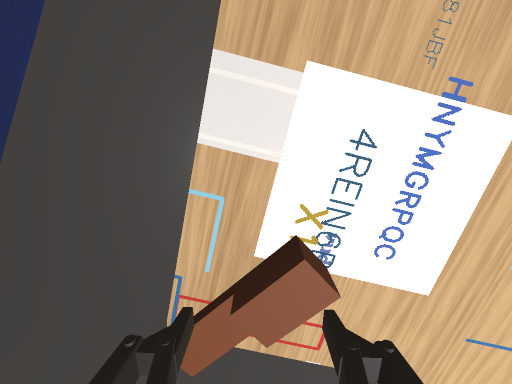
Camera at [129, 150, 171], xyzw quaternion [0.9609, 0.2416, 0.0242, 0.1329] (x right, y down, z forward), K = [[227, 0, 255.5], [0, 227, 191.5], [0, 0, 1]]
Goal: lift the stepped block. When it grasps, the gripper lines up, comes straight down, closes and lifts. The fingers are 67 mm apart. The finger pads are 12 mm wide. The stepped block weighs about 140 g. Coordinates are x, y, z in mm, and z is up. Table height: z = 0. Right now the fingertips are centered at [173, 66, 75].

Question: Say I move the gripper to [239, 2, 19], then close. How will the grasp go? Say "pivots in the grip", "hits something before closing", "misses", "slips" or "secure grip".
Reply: misses

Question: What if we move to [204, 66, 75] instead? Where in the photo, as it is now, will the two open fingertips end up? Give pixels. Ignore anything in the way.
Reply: [246, 340] and [372, 342]

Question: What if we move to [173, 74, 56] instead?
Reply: [207, 282] and [321, 284]

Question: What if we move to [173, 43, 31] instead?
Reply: [197, 291] and [289, 292]
